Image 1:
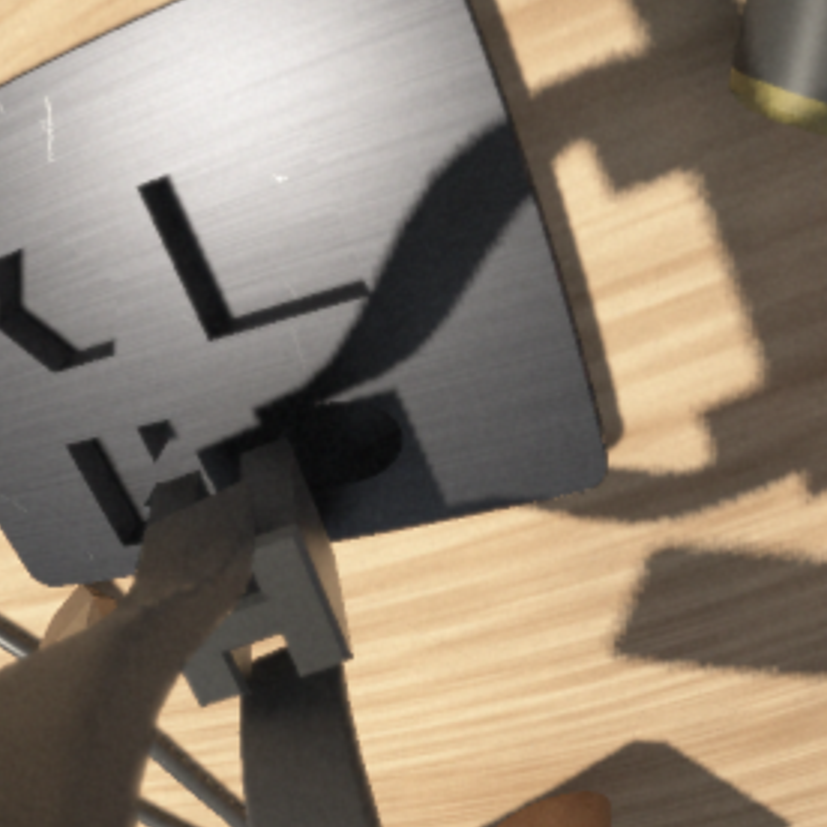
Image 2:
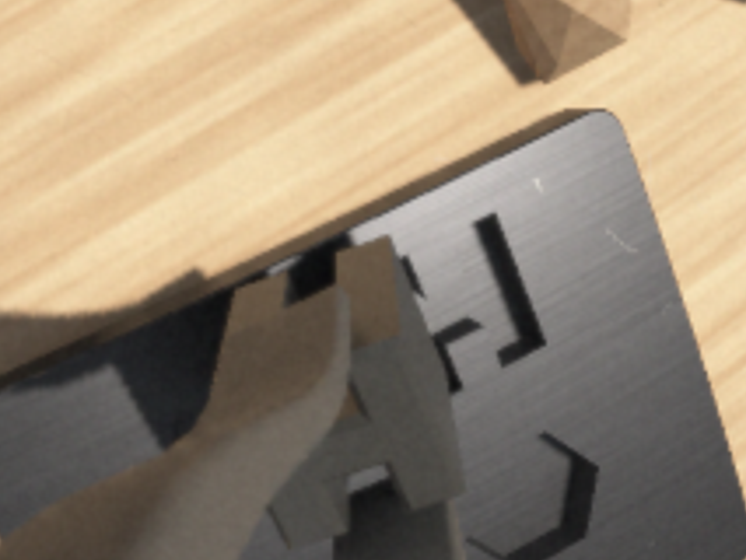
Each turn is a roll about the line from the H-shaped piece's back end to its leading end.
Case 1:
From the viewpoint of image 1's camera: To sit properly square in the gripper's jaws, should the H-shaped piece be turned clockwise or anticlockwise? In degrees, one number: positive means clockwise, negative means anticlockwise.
-6
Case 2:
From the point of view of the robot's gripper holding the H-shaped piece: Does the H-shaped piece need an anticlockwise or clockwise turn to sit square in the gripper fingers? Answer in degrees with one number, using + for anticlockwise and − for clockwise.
6
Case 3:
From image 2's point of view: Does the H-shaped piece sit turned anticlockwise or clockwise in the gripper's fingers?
clockwise
